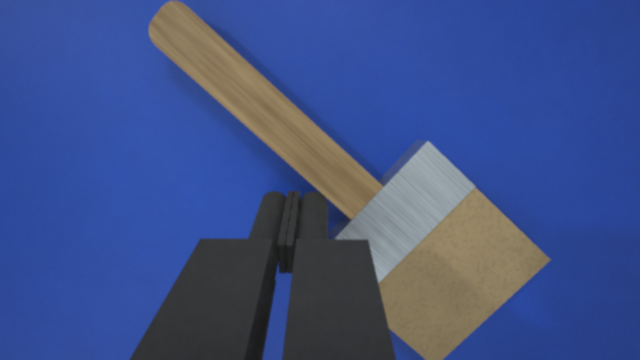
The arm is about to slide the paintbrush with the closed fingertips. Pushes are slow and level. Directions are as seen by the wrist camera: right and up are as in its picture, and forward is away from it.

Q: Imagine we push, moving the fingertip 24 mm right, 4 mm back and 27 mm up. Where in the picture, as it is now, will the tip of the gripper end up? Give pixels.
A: [354, 136]

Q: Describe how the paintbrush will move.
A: It slides, and turns clockwise by about 25° (seen from above).

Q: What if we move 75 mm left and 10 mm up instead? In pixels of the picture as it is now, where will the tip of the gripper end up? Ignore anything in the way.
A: [109, 178]

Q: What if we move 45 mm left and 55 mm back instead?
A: [65, 224]

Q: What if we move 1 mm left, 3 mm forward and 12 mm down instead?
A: [293, 231]
